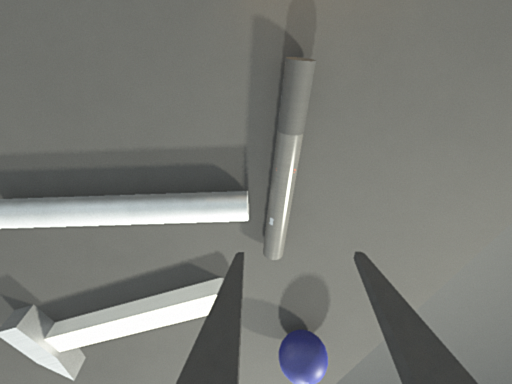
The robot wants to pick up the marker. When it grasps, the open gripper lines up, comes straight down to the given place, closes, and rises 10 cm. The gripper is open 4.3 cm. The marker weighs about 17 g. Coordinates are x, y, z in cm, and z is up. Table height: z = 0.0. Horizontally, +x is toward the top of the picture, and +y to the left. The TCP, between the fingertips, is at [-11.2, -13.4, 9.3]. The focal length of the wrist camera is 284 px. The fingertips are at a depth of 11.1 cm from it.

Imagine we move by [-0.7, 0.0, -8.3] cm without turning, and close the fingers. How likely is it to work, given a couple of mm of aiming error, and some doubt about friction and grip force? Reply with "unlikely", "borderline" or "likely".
borderline

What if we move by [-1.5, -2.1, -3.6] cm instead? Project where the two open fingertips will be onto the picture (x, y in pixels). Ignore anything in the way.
[287, 228] and [368, 228]

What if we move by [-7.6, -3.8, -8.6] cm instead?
[297, 249] and [352, 248]

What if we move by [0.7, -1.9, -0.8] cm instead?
[292, 228] and [399, 228]

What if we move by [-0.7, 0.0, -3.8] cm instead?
[247, 213] and [330, 213]

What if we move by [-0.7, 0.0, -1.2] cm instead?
[245, 246] and [343, 245]

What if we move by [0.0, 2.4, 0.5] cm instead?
[179, 265] and [294, 265]

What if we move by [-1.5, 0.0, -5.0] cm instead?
[247, 212] and [323, 211]

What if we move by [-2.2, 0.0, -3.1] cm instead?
[247, 244] and [328, 244]
